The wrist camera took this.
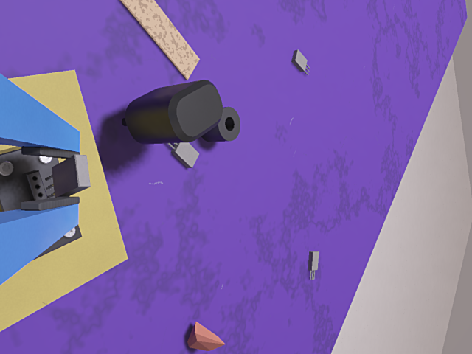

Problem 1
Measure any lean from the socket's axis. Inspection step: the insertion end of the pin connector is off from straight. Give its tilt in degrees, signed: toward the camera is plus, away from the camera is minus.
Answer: -2°

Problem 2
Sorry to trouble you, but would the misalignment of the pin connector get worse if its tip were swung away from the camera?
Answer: Yes

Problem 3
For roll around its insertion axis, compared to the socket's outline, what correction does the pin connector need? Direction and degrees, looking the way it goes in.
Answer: Counterclockwise 19°

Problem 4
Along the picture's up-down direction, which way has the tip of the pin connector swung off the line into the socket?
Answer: Downward

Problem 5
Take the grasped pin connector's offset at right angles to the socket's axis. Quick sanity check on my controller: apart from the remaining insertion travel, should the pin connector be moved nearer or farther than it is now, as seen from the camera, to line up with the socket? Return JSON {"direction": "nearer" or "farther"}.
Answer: {"direction": "nearer"}

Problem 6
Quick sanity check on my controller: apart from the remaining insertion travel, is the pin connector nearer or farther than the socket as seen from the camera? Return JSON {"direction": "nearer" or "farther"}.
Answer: {"direction": "farther"}

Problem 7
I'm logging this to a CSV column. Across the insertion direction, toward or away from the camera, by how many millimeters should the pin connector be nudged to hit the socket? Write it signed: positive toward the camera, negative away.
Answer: 0.8
